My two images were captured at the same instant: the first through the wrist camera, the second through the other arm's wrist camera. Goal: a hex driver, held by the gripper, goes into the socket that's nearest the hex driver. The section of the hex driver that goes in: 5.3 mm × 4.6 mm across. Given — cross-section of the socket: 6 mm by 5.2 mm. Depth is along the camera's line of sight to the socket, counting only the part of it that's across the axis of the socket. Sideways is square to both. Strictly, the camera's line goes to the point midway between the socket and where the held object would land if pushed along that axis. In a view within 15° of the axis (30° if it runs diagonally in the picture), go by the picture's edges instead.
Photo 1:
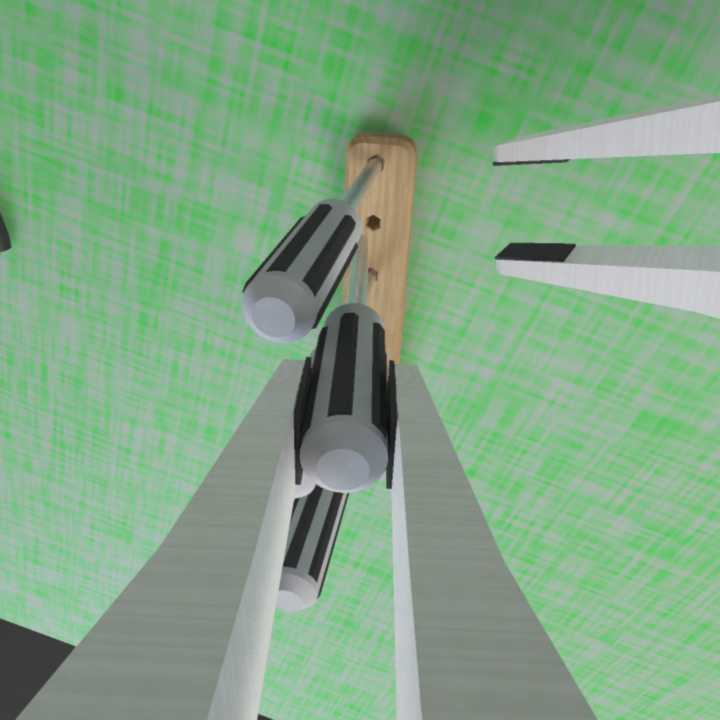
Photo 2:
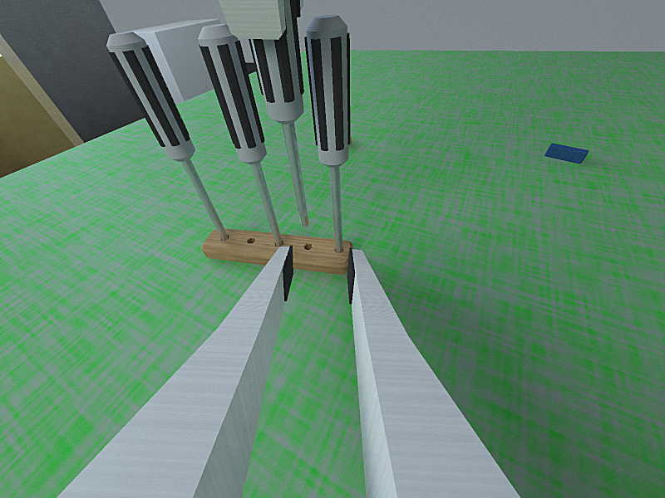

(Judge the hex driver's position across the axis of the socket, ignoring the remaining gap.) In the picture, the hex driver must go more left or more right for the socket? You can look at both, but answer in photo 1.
More right

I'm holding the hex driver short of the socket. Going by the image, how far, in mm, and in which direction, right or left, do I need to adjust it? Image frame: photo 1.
1 mm, right

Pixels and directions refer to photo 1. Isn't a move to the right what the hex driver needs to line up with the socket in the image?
Yes

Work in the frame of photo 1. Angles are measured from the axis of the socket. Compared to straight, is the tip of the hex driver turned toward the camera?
No

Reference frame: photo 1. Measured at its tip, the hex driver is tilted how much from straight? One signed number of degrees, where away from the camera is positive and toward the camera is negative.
+7°

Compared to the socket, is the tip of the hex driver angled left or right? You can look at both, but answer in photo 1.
Left.
